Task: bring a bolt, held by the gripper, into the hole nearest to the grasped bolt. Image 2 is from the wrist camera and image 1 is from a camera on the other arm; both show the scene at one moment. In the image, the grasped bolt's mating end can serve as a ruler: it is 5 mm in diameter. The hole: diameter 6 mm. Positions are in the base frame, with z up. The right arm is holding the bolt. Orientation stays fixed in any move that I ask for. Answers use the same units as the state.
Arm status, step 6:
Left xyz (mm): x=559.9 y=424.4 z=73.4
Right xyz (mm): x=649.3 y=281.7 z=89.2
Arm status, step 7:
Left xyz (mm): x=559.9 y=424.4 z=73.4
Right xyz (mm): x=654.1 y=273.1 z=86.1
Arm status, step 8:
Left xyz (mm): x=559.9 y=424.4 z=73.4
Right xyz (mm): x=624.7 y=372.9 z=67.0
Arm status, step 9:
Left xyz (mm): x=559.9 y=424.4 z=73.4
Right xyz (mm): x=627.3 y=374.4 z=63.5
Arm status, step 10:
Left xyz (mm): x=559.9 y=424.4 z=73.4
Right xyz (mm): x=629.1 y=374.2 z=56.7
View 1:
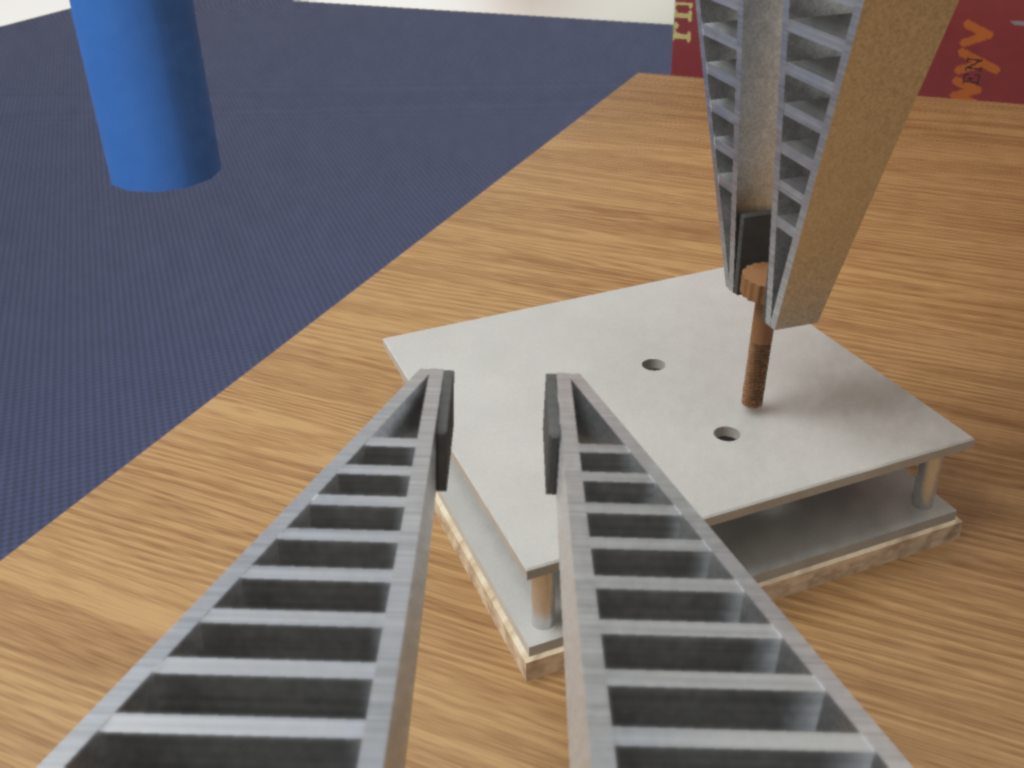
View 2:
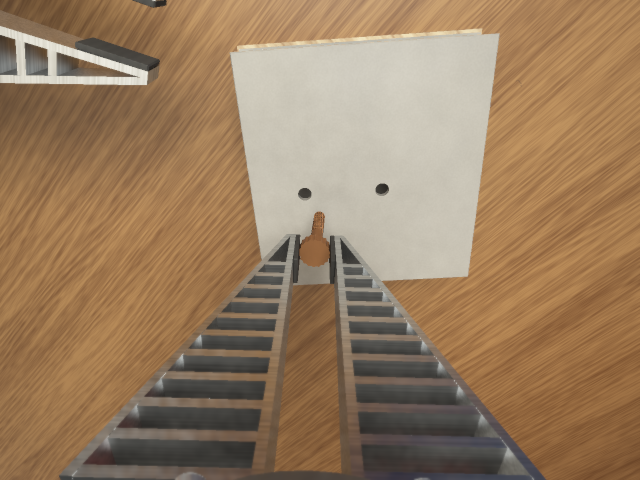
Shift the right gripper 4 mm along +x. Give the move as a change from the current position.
x=4.0 y=0.0 z=0.0
